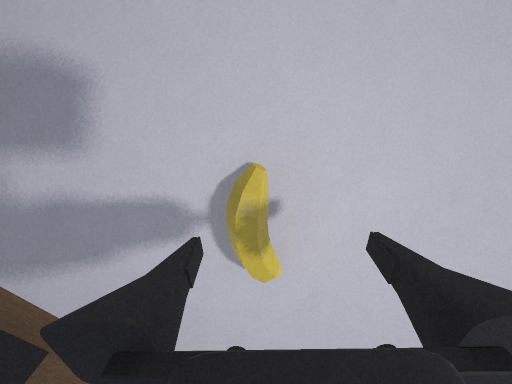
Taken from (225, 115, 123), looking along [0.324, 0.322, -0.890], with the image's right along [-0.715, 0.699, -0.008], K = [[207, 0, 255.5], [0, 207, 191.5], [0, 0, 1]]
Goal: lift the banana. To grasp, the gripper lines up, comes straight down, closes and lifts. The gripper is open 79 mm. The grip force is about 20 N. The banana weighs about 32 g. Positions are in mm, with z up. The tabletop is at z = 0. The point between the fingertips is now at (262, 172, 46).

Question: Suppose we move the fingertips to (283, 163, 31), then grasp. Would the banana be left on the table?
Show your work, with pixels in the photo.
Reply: Open fingertips: (174, 237) and (314, 233)
Their height above the table: 31 mm
Way in: clear.
Between the pads: nothing. They close 7 mm short of it.
Answer: Yes.
